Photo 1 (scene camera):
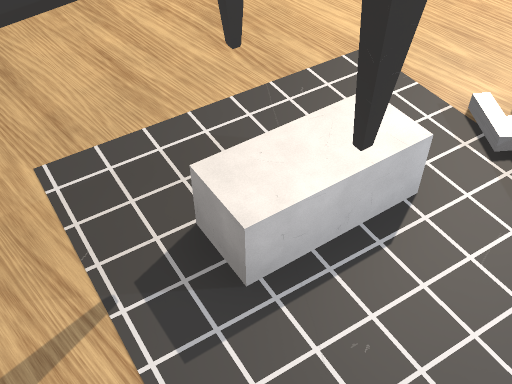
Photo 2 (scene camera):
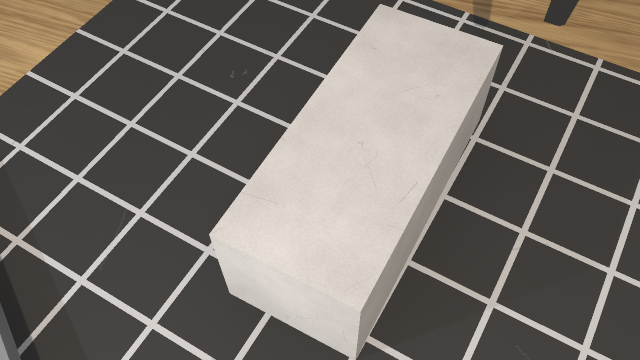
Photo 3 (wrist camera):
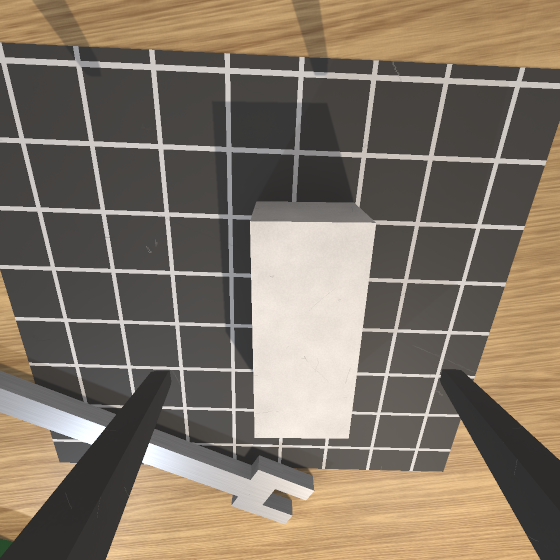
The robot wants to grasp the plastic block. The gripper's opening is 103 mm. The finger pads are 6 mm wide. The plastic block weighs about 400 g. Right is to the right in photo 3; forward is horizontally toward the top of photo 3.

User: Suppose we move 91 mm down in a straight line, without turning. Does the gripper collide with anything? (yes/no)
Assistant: no
